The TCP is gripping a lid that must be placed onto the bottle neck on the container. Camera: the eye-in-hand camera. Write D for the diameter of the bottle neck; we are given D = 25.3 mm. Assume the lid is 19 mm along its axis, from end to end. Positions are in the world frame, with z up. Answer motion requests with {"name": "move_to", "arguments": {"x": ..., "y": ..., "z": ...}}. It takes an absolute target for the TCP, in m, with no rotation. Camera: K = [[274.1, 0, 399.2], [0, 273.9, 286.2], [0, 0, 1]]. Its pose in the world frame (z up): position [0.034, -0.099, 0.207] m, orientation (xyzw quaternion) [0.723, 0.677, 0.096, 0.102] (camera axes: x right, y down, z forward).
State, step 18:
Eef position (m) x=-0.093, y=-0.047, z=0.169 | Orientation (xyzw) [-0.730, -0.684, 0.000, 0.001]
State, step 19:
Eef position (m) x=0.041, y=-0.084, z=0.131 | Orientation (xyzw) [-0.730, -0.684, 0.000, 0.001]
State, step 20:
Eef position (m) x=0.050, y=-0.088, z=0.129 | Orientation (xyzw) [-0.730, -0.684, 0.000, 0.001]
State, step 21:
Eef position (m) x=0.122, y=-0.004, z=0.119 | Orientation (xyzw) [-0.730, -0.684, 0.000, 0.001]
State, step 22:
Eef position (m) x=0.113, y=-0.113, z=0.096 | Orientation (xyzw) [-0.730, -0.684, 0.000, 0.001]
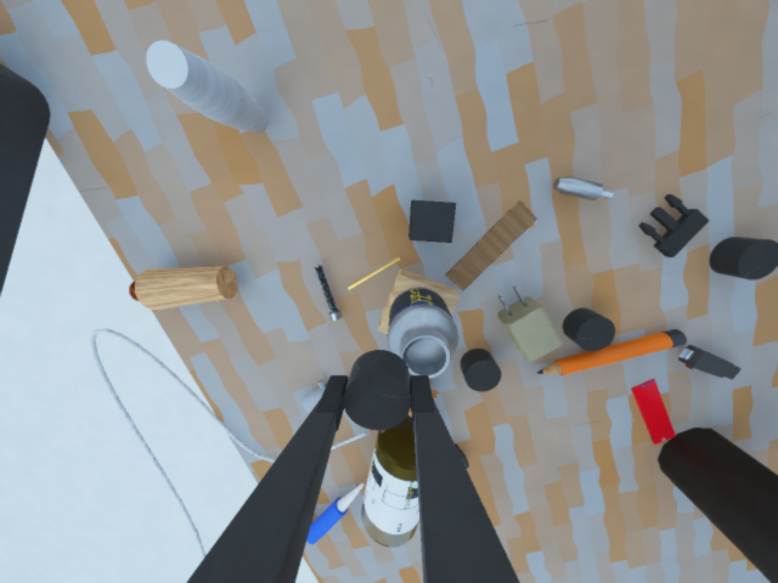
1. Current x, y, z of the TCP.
x=0.113, y=-0.113, z=0.096
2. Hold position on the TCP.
{"name": "move_to", "arguments": {"x": 0.113, "y": -0.113, "z": 0.096}}
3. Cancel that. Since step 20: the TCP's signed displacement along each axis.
x=0.063, y=-0.025, z=-0.033
